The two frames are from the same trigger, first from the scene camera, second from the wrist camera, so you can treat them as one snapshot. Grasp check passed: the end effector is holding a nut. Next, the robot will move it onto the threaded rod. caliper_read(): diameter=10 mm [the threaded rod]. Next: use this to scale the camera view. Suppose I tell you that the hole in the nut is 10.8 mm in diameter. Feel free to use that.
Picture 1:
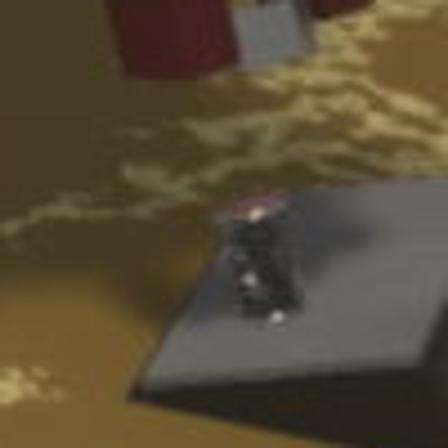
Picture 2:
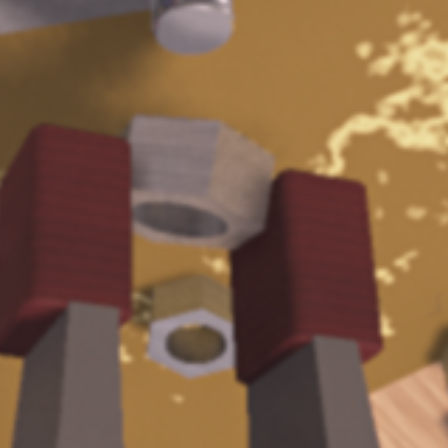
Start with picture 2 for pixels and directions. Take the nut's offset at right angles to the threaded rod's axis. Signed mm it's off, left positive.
1 mm
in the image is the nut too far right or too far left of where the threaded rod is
too far left
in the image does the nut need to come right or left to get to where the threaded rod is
right
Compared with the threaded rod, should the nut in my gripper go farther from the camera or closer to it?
It should go farther from the camera.
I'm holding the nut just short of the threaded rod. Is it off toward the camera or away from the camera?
It's off toward the camera.
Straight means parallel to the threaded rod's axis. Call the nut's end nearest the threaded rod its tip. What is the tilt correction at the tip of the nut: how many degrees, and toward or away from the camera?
9° away from the camera
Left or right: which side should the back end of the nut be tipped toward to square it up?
Right
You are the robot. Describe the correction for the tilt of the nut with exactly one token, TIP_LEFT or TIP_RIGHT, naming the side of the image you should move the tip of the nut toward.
TIP_LEFT
